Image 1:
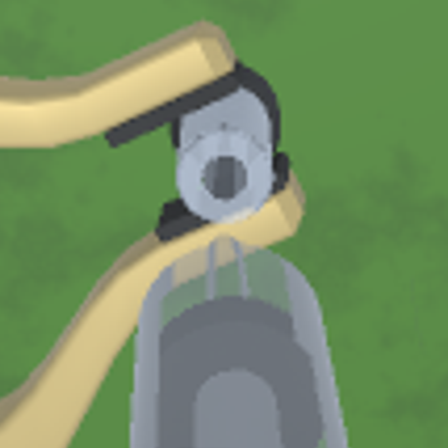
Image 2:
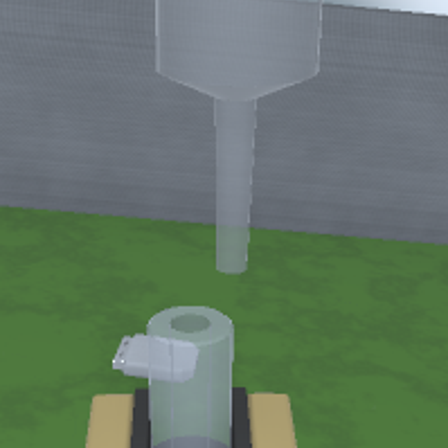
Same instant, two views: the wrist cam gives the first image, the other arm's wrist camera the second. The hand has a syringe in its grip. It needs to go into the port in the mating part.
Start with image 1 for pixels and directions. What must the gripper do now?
Move the syringe 5.6 mm toward the camera. Then guide it straight in.
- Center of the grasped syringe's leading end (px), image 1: (225, 251)
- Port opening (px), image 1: (224, 178)
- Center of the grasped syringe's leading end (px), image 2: (231, 267)
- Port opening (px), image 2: (190, 323)
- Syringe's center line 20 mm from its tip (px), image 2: (235, 103)
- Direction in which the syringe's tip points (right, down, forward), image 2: [0.00, 0.90, 0.43]
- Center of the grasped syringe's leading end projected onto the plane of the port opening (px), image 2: (230, 331)
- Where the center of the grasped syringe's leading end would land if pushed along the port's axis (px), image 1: (225, 226)
